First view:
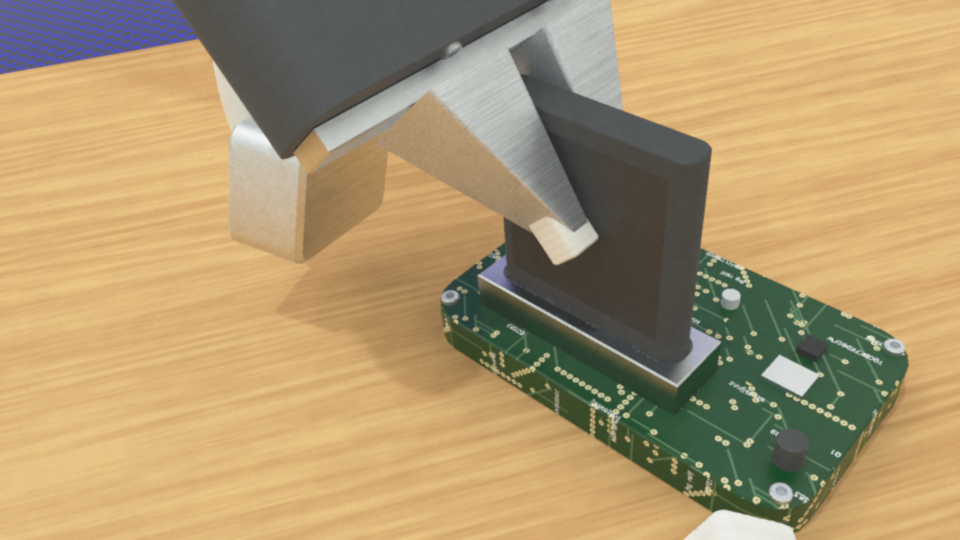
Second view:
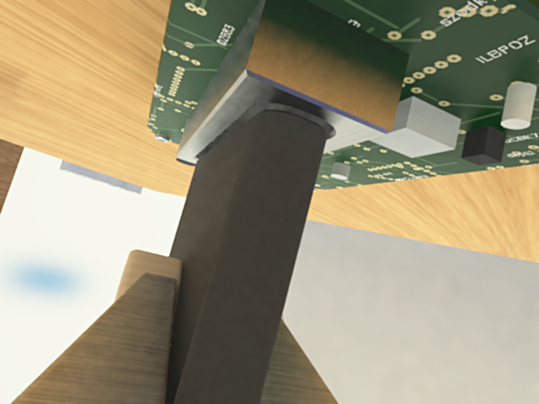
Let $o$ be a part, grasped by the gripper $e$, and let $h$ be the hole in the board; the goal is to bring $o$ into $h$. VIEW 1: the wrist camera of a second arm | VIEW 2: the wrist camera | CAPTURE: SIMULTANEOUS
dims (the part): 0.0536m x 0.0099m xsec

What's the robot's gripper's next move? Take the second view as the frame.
It's lined up and straight, so slide it straight in.
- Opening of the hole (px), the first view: (592,305)
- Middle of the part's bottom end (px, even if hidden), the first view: (592,305)
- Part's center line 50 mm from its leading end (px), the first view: (595,134)
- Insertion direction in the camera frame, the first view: [0.07, 0.76, 0.65]
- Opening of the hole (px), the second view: (243,150)
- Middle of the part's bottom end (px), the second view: (243,151)
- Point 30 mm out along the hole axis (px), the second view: (198,309)
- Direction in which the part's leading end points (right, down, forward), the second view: [0.26, -0.96, 0.12]
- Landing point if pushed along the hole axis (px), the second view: (243,150)
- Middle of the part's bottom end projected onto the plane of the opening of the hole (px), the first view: (592,305)
